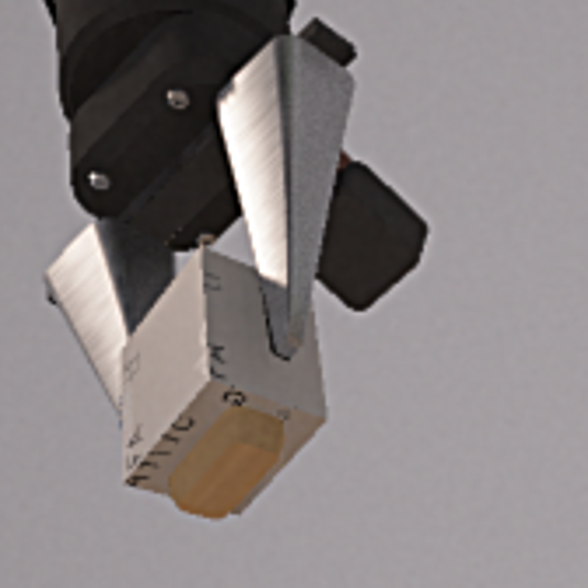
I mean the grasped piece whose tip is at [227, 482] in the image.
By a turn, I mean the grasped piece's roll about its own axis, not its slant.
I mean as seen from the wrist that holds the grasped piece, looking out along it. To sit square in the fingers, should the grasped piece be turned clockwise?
No
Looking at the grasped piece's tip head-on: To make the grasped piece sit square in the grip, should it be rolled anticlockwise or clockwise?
Clockwise
